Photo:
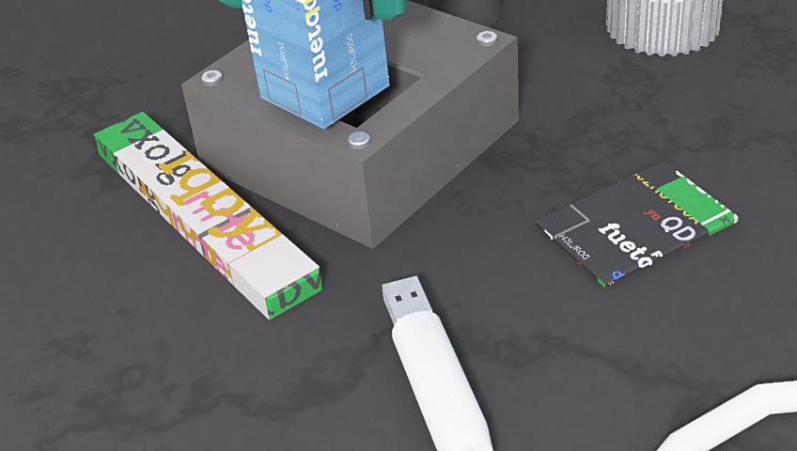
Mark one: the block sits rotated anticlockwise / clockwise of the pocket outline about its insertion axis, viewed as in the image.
clockwise
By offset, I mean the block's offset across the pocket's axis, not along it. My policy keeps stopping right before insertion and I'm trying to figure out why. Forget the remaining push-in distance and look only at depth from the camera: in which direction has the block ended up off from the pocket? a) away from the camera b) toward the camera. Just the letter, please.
b
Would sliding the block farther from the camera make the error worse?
No
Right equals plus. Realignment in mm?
6.2 mm
